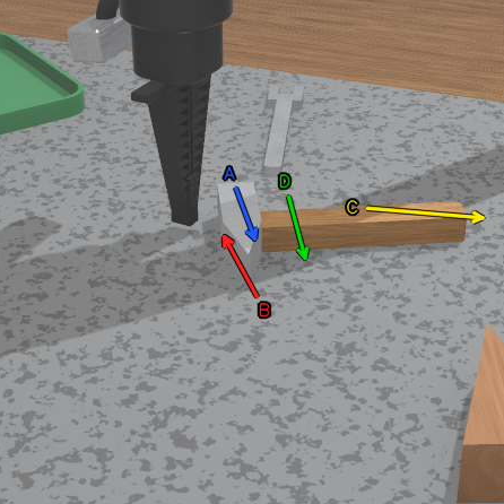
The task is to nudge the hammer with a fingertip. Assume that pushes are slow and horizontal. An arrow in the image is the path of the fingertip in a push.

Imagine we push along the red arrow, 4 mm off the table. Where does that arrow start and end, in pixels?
From [256, 296] to [224, 236]

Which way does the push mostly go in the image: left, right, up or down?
up

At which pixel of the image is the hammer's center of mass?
[250, 226]

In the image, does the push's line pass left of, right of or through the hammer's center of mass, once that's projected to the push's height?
Left of it

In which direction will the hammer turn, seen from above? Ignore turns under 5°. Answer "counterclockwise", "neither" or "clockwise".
clockwise
